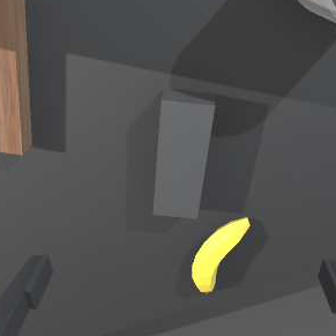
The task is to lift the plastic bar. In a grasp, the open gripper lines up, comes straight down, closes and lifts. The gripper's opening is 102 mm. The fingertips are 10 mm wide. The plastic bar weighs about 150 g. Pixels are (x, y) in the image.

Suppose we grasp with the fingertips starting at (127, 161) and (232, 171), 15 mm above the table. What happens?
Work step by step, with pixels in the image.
Way in: clear.
The fingers overlap it by 14 mm from their tips.
Width at the pads: 44 mm
Once gripped, the pads press on it head-on.
Weight: about 150 g
Center of mass: (181, 157), 10 mm horizontally from the middle of where it's gripped
The pads can hold that.
Answer: It's held firmly, and lifts cleanly.
